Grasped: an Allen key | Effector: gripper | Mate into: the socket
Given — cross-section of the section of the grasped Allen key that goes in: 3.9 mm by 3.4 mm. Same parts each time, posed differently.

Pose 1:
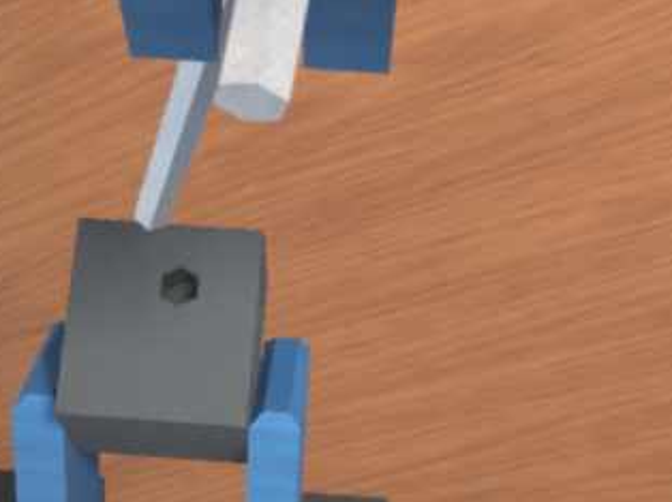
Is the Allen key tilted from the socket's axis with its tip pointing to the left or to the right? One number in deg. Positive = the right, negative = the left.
-12.4
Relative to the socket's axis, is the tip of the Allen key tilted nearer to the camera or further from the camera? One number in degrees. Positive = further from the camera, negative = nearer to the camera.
4.2
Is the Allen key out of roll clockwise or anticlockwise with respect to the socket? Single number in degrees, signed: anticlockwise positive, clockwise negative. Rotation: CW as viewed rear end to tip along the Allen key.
-4.9
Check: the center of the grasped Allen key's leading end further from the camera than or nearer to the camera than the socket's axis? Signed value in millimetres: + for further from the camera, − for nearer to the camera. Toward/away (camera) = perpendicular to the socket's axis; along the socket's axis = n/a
1.6
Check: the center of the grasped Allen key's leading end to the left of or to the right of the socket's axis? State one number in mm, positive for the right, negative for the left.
-1.1
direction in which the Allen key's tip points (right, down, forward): [-0.22, 0.23, 0.95]
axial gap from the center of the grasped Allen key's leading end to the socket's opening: 16.3 mm

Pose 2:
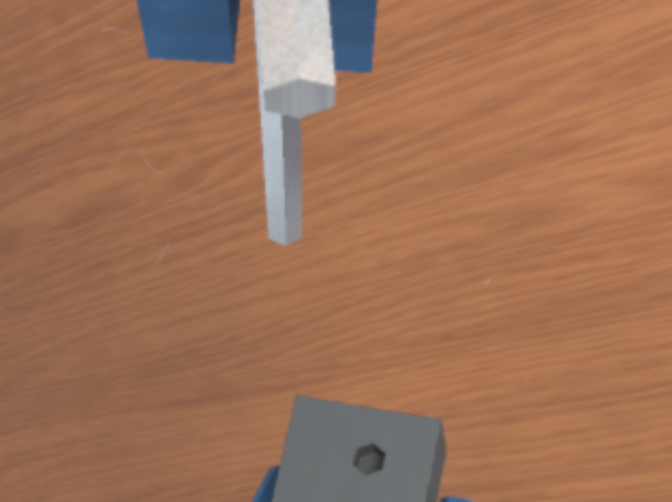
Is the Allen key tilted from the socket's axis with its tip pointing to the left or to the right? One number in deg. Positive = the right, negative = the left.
-6.7
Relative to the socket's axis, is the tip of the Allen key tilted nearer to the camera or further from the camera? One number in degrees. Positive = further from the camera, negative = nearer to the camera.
3.4
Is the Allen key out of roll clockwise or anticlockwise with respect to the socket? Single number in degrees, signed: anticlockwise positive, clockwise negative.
16.4
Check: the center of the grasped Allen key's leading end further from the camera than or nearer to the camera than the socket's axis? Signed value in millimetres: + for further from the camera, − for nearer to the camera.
7.1
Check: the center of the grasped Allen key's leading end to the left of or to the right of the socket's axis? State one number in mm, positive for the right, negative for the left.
-0.8
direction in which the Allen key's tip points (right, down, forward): [0.01, 0.26, 0.97]
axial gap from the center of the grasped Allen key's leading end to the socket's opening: 62.0 mm

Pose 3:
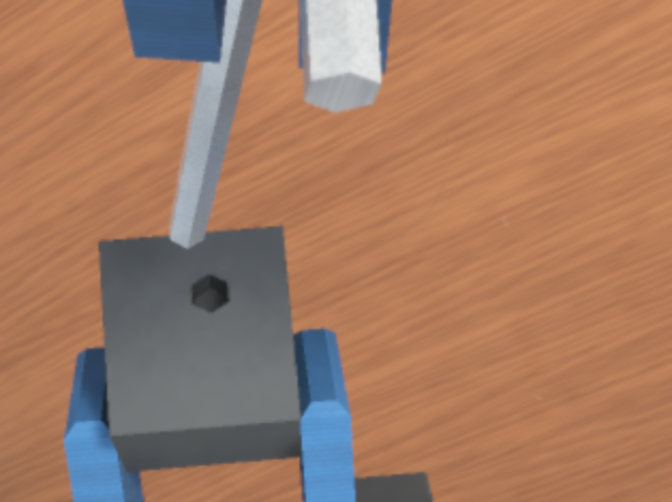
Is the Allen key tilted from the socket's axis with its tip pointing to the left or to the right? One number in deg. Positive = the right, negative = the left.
-9.5
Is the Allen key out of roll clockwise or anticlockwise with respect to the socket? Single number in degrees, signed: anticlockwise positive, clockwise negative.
-2.4
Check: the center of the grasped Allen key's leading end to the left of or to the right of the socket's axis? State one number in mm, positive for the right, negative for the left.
-1.3
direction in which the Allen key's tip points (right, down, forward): [-0.16, 0.27, 0.95]
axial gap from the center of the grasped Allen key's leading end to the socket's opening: 17.1 mm

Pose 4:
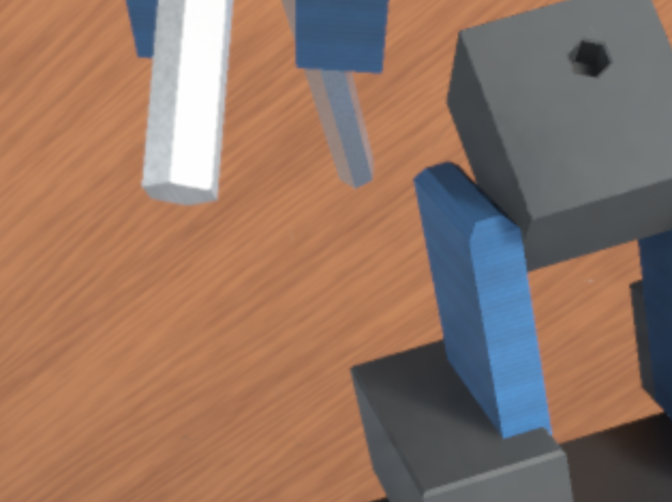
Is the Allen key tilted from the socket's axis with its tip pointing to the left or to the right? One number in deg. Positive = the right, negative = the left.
5.3
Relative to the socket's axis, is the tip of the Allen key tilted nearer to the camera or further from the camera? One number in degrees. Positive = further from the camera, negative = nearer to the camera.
8.5
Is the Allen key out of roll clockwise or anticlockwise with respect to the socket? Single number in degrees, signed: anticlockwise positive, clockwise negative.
-21.9
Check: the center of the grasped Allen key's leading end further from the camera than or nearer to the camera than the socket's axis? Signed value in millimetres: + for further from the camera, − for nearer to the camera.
-20.1
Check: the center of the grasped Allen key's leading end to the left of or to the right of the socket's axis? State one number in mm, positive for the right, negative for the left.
-21.1
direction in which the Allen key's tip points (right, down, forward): [0.13, 0.14, 0.98]
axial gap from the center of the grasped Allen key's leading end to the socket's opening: 3.4 mm

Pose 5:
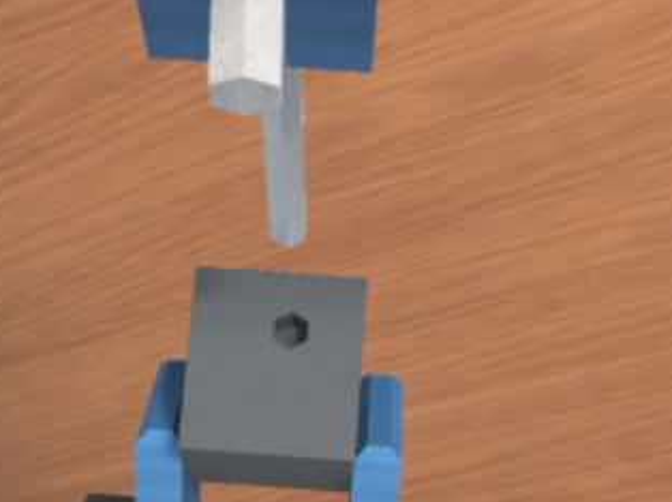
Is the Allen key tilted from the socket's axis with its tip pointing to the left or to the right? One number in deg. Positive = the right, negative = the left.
0.3
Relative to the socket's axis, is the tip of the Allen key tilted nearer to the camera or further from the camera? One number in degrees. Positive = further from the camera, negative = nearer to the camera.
-0.3
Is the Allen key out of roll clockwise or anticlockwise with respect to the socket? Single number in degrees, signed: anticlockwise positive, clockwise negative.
3.3
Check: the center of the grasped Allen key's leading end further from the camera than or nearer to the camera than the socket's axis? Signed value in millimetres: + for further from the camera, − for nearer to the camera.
-0.2
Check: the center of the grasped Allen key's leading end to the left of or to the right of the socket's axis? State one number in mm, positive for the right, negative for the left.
0.1
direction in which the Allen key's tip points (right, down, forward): [0.02, 0.26, 0.96]
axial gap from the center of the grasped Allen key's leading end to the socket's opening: 29.8 mm

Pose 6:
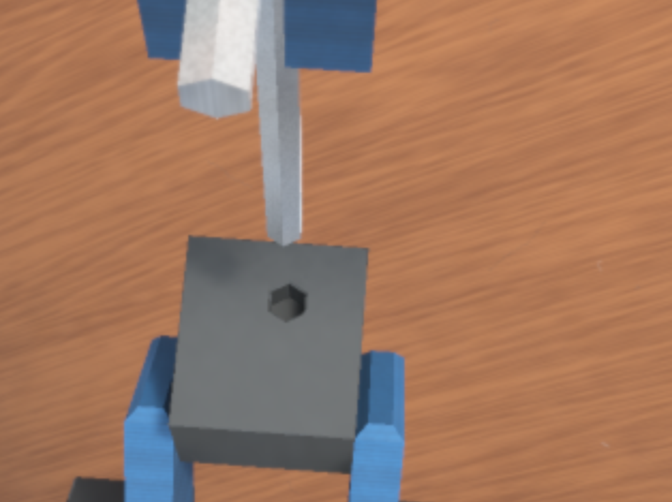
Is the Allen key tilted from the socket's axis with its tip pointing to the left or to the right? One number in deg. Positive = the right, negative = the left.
0.0
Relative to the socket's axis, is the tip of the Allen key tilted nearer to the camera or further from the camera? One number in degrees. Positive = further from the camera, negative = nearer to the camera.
0.0
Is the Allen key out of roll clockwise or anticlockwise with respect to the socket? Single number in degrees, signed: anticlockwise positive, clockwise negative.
0.0
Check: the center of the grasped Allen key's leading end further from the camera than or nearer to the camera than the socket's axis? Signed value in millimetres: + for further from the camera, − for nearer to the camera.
0.0
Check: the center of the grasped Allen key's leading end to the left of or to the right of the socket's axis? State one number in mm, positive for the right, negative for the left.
0.0
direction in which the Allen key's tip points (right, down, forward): [0.01, 0.26, 0.97]
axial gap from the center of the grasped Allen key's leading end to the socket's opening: 20.5 mm

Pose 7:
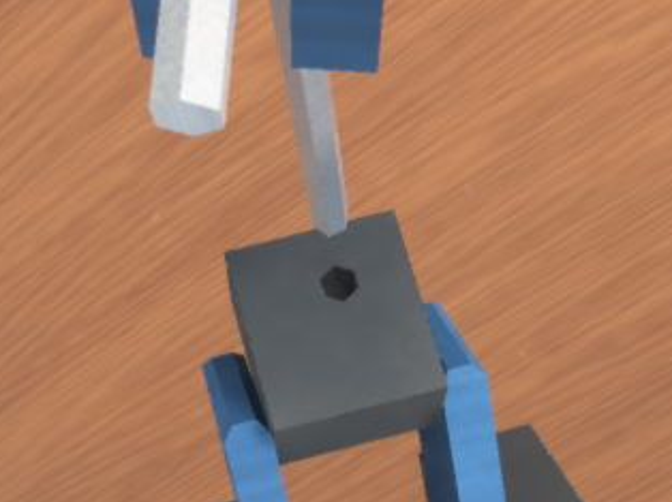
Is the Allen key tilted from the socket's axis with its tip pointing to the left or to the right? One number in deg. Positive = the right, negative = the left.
4.4
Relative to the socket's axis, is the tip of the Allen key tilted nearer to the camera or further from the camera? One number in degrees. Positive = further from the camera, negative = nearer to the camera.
1.4
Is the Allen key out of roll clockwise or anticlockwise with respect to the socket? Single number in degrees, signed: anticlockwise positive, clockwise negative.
-19.6
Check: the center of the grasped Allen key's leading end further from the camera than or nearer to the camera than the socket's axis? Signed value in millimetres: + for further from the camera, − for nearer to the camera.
-3.2
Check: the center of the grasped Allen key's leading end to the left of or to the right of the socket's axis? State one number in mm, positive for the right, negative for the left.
-1.2
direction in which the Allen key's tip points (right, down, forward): [0.09, 0.24, 0.97]
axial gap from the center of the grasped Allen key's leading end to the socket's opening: 25.2 mm

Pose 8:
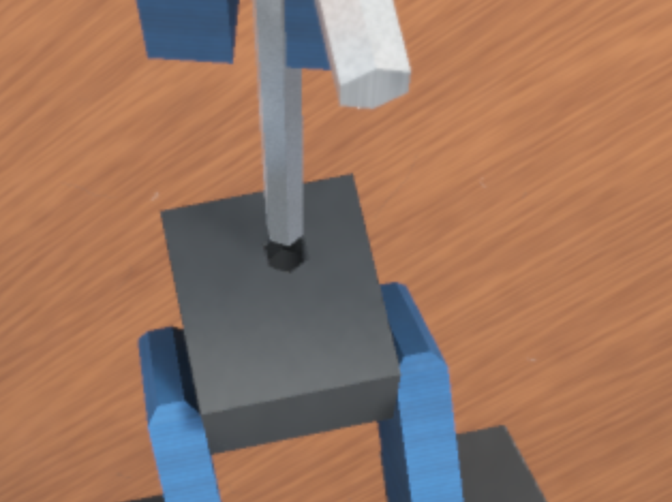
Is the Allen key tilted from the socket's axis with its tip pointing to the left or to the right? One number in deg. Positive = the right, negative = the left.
0.0
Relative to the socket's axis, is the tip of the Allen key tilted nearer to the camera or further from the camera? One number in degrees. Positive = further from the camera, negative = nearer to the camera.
0.0
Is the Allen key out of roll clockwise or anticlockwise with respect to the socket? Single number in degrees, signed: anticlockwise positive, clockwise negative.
0.0
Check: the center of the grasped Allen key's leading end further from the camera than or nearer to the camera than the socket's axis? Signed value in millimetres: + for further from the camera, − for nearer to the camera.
0.1
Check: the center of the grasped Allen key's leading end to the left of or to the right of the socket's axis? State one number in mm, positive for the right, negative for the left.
0.0
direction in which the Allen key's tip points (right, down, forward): [0.01, 0.26, 0.97]
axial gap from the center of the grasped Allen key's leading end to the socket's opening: 5.6 mm
